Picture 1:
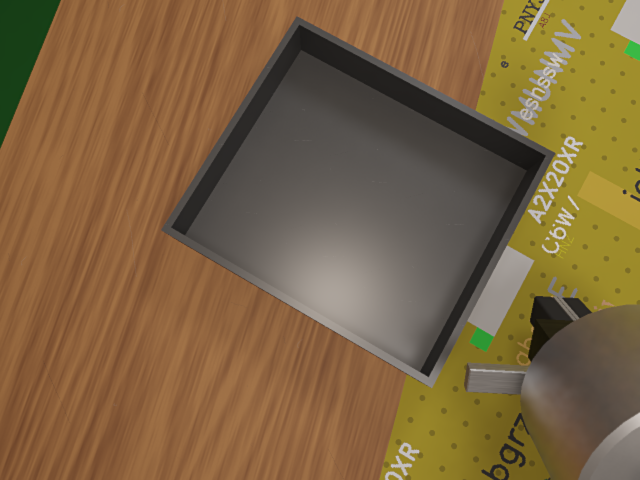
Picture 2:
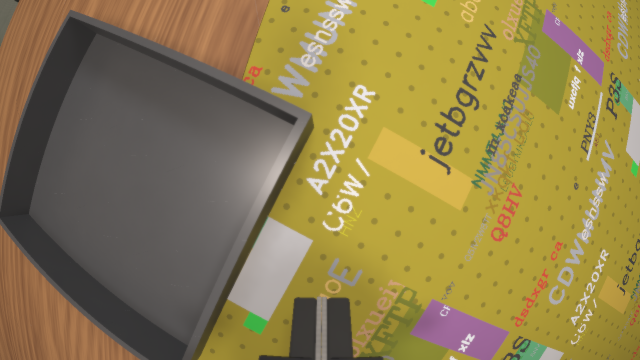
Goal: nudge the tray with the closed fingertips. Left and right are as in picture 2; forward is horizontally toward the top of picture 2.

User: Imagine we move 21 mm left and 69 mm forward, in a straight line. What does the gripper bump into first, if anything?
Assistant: The tray

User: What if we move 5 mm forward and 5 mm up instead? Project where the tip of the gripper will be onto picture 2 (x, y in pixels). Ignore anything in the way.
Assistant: (321, 301)

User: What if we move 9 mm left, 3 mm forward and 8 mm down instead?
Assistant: (303, 294)
